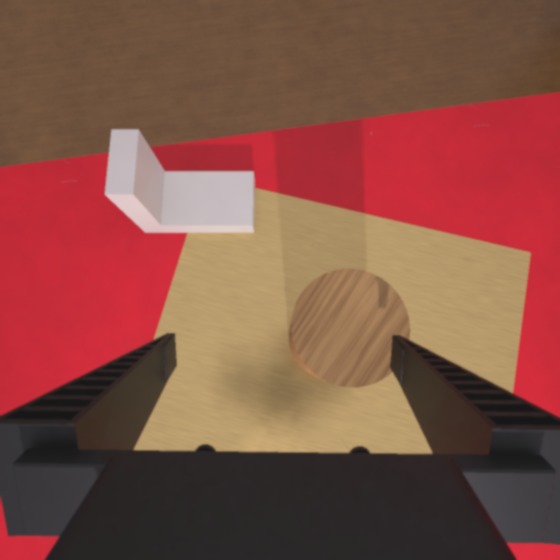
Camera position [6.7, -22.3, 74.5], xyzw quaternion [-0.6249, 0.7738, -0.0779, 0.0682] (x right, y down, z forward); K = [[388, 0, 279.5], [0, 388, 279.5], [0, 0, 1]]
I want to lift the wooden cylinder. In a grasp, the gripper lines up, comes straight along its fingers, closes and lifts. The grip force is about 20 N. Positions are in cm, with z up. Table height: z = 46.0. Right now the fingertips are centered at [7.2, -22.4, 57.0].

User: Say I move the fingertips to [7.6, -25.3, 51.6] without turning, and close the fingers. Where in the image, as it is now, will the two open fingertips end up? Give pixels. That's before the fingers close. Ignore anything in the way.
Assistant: [248, 334] and [411, 336]

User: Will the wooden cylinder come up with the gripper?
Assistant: Yes

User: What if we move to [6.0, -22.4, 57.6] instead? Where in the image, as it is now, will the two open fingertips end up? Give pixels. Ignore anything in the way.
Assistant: [177, 376] and [401, 379]

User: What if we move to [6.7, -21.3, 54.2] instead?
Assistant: [170, 365] and [355, 367]

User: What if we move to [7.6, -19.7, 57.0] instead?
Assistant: [114, 353] and [329, 355]

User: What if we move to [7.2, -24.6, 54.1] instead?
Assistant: [232, 342] and [416, 343]
